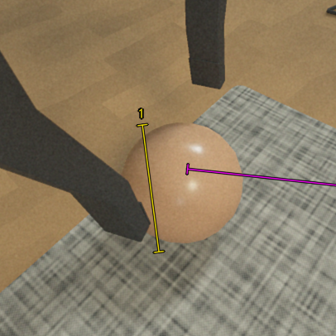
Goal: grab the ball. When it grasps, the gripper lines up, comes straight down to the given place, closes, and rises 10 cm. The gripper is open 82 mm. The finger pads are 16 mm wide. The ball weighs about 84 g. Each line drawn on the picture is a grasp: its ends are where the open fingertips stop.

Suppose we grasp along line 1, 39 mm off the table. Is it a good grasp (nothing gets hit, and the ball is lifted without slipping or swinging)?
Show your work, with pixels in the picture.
Open fingertips: (142, 125) and (158, 251)
Way in: clear.
The fingers overlap it by 23 mm from their tips.
Width at the pads: 58 mm
Once gripped, the pads press on it about 20° from head-on.
Weight: about 84 g
Center of mass: (183, 182), 17 mm horizontally from the middle of where it's gripped
The pads can hold that.
Answer: Yes.
